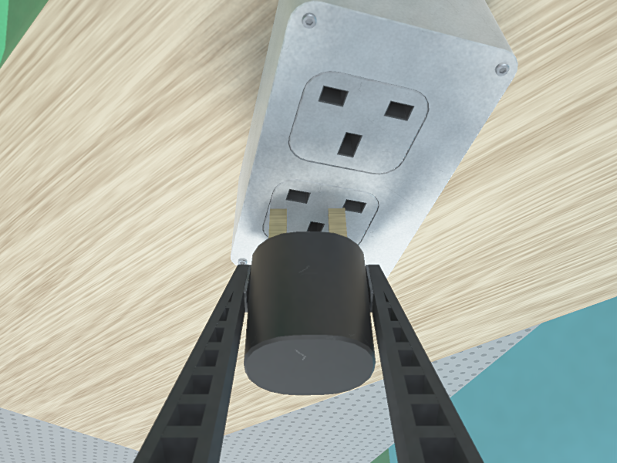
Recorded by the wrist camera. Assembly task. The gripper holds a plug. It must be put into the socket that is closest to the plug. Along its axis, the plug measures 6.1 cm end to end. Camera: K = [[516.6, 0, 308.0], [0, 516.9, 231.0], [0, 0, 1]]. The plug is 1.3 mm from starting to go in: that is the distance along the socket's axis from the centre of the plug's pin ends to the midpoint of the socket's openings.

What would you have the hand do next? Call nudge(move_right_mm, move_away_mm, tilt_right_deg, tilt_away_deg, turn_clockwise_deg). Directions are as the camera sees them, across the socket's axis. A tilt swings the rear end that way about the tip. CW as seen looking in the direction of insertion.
nudge(4.8, -4.1, 0, 0, 15)
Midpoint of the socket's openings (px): (319, 218)
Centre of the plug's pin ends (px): (307, 228)
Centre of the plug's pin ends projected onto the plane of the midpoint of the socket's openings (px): (307, 225)
